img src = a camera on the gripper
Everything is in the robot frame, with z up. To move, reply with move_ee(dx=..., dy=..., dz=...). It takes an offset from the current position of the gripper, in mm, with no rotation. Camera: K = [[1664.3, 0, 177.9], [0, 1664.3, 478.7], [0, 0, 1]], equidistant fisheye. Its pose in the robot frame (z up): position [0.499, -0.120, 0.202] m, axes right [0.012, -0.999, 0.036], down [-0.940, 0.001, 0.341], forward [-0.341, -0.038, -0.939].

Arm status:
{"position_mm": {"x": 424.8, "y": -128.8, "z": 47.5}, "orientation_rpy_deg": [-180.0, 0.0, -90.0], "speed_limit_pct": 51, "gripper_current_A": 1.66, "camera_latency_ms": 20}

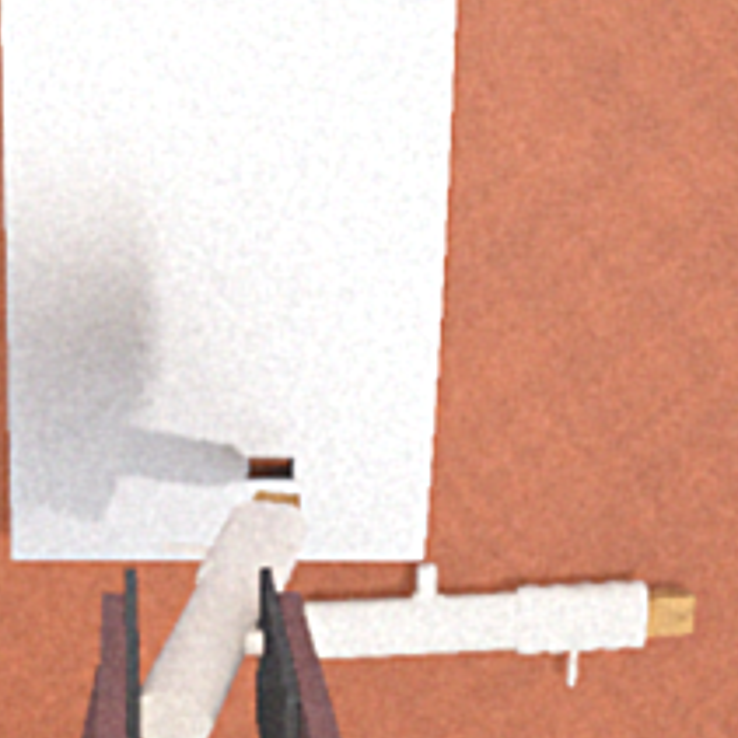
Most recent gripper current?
1.66 A
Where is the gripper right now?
{"x": 424.8, "y": -128.8, "z": 47.5}
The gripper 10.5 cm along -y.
move_ee(dx=0.0, dy=-105.0, dz=0.0)
